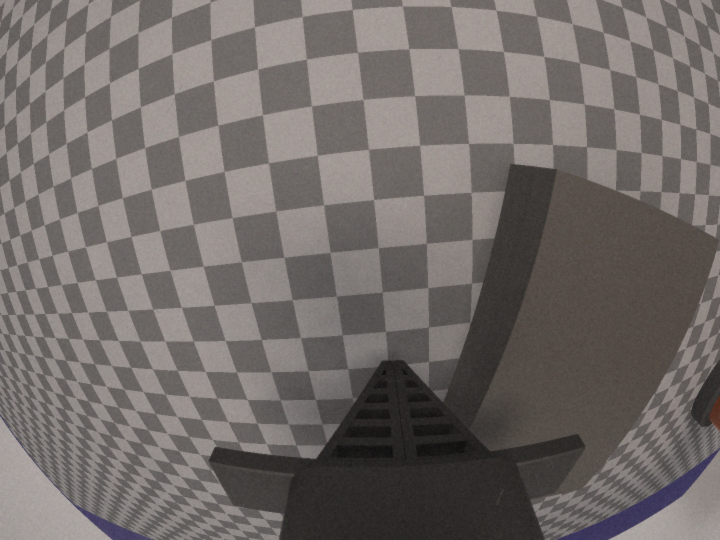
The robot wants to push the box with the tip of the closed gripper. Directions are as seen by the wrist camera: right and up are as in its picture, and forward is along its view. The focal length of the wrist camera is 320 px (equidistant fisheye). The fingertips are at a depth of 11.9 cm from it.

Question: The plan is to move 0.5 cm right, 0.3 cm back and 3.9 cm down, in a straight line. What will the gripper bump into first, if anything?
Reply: Nothing
